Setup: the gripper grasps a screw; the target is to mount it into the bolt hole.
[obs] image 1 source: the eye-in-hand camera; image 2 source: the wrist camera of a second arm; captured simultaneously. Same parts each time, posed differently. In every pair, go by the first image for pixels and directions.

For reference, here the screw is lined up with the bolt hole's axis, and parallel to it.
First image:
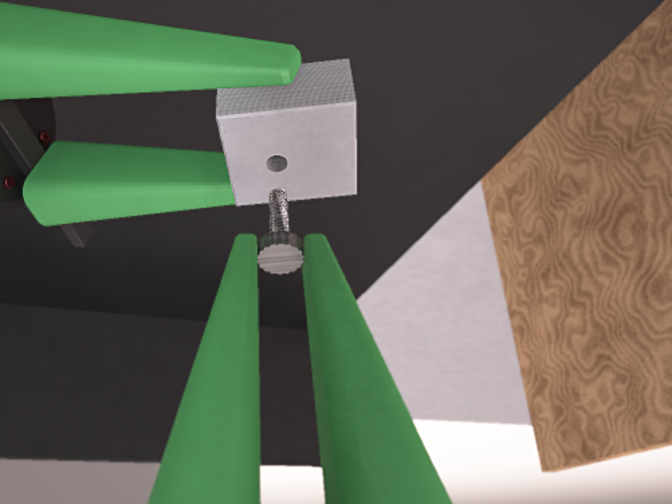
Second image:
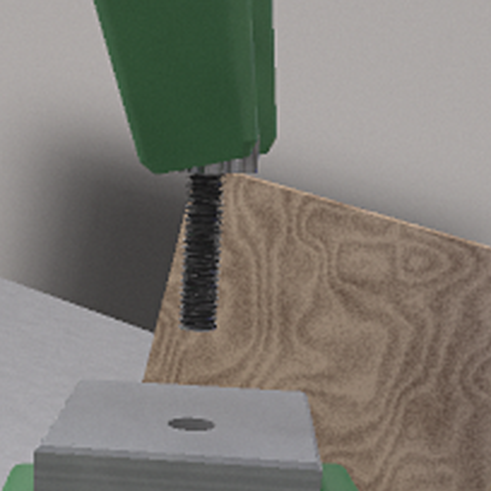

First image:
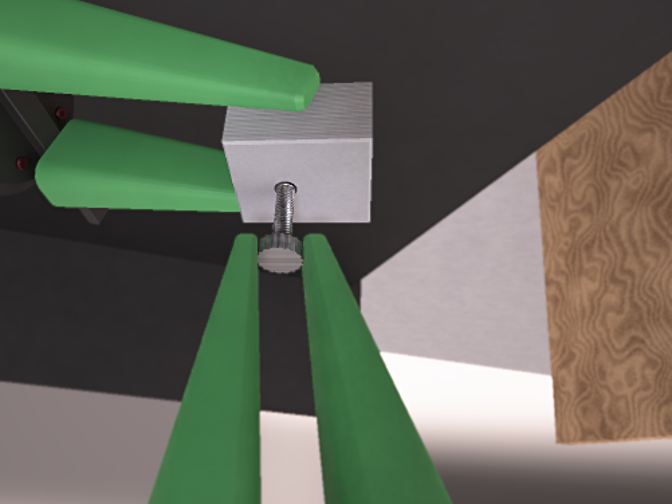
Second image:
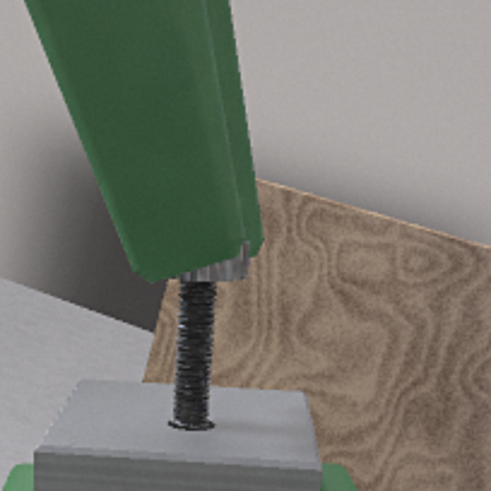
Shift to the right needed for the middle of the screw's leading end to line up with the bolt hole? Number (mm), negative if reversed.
-0.1
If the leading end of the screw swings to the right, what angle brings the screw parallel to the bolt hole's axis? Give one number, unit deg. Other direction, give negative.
0
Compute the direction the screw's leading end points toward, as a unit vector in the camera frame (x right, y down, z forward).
[0.09, -0.86, 0.51]
